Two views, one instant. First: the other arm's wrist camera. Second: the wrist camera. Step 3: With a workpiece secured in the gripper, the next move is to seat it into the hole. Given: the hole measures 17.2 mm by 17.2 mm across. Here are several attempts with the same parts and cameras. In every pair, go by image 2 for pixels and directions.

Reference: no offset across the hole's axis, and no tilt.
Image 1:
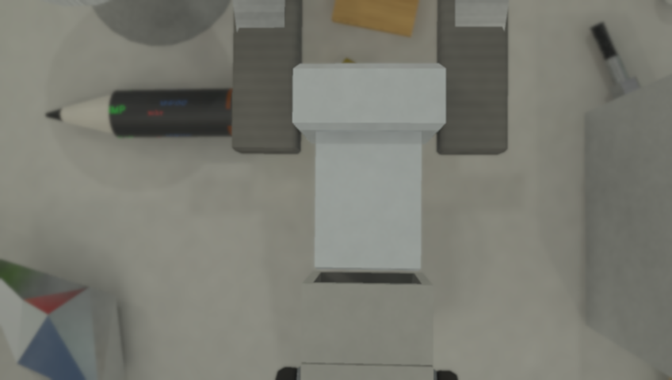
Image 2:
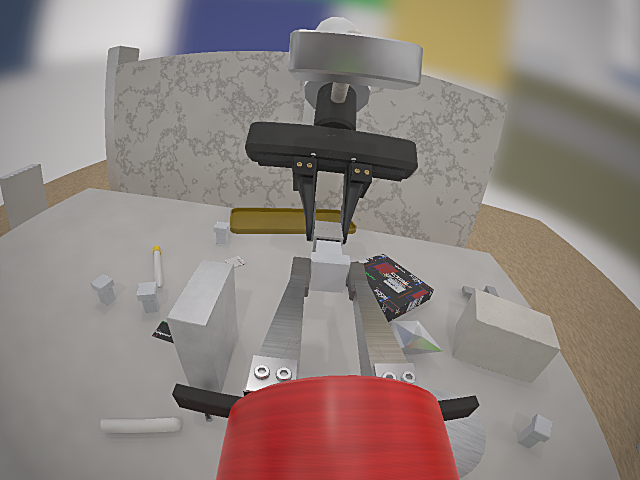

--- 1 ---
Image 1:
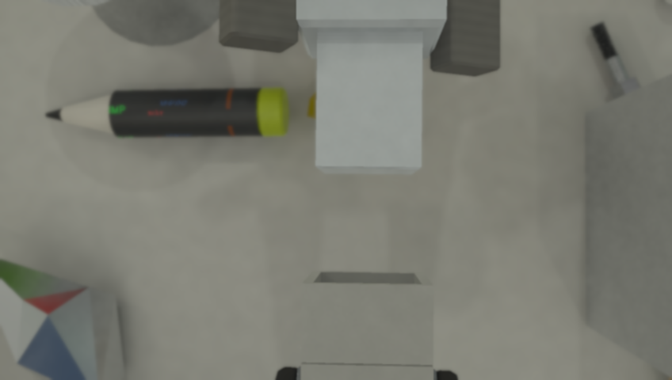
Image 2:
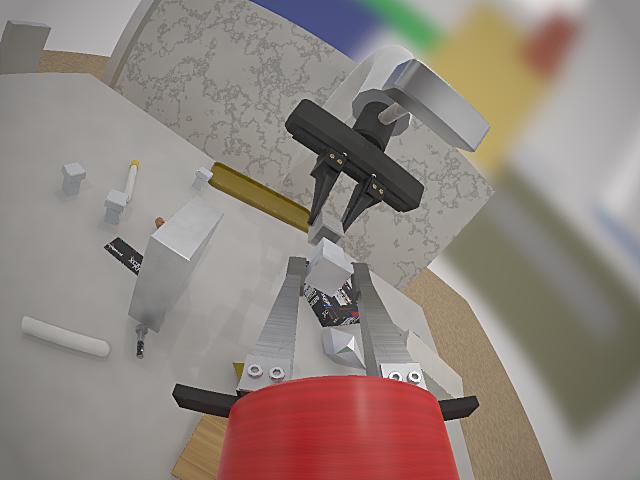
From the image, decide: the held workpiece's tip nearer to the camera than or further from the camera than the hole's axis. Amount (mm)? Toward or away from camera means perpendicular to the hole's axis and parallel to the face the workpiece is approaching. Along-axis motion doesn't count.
0.0 mm
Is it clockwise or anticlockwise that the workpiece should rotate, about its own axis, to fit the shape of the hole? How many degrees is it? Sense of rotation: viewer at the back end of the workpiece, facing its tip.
0°
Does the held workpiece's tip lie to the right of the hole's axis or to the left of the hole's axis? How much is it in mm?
0.0 mm
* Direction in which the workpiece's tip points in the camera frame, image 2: [0.00, -0.46, 0.89]
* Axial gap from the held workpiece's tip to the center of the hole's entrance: 18.2 mm

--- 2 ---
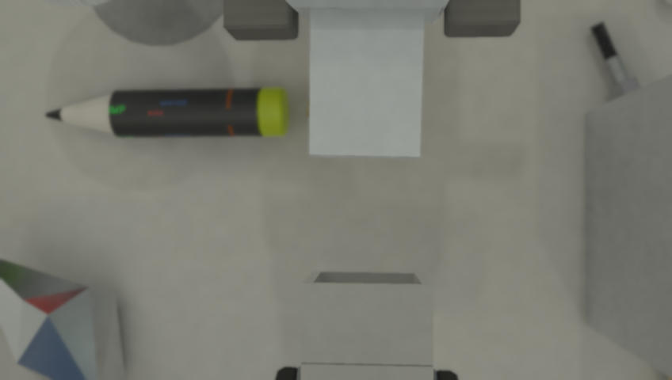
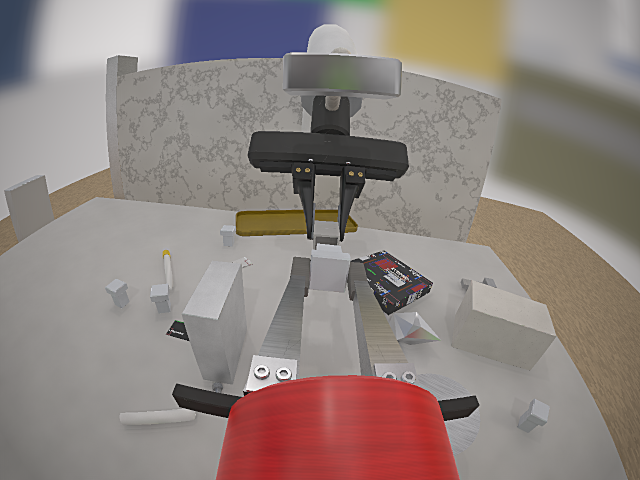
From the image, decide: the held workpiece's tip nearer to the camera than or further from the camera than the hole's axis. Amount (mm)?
Nearer, 4.5 mm
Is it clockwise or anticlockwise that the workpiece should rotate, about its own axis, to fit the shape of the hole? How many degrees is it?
Anticlockwise, 2°
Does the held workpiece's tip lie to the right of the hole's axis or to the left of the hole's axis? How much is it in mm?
Right, 0.8 mm
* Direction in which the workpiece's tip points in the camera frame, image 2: [0.00, -0.31, 0.95]
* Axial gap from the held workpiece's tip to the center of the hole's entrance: 21.0 mm
